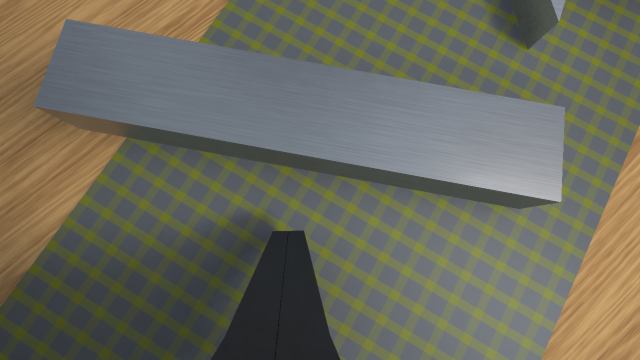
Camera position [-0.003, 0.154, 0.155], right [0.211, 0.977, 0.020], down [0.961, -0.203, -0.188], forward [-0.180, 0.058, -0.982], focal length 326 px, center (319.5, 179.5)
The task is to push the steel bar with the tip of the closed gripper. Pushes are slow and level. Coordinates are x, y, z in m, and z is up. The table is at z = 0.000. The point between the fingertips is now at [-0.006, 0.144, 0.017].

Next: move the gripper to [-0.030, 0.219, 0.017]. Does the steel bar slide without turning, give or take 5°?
No
